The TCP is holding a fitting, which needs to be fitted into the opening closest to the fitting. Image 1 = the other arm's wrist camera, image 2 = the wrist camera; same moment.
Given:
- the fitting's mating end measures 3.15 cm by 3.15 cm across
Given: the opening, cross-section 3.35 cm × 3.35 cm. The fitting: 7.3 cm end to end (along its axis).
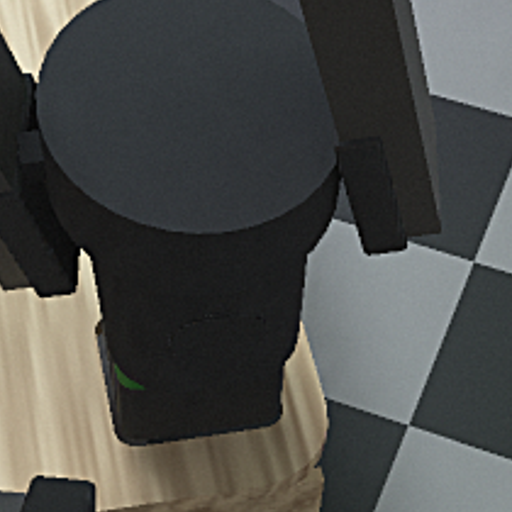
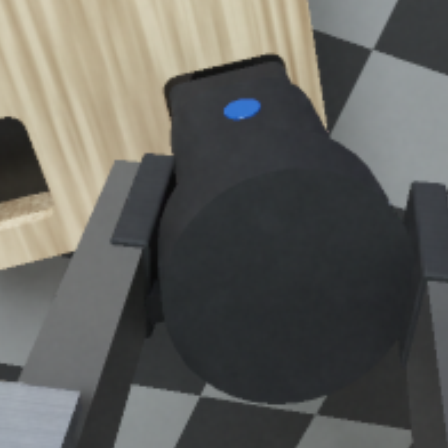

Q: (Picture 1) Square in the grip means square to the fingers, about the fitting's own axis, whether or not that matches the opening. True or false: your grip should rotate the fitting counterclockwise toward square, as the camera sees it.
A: False
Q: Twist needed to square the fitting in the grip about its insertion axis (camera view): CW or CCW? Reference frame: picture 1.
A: CW
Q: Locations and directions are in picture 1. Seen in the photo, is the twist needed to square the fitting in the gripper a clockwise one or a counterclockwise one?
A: It's a clockwise twist.
